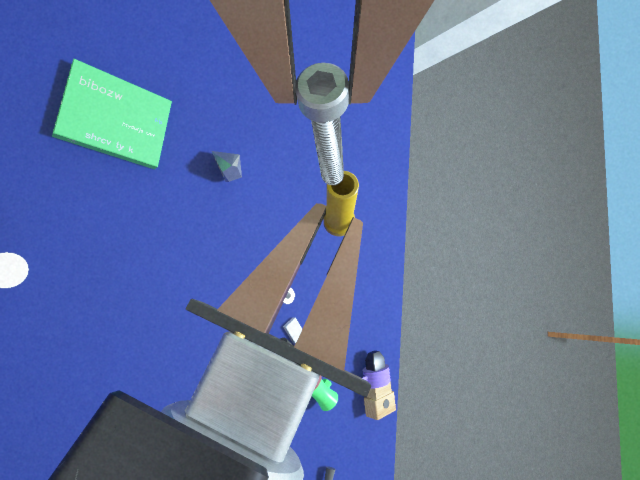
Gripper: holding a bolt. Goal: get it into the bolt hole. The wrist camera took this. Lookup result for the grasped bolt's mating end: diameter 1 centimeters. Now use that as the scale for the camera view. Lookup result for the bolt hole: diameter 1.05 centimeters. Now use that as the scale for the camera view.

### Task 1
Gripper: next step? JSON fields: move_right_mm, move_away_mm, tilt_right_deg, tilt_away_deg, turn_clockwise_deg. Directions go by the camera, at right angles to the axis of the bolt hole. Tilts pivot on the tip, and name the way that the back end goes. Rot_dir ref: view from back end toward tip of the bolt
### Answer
{"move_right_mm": 4.8, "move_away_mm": -3.2, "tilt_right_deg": 4, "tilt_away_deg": 4, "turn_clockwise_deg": 0}
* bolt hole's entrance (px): [342, 184]
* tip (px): [332, 175]
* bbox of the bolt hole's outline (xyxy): [331, 174, 354, 195]
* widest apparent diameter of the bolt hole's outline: 24 px
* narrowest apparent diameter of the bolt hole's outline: 21 px
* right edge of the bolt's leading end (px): [343, 175]
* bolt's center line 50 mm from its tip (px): [324, 109]
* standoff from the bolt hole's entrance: 1.8 mm
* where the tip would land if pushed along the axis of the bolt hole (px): [332, 177]
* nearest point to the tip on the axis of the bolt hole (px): [342, 182]
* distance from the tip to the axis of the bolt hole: 5.8 mm
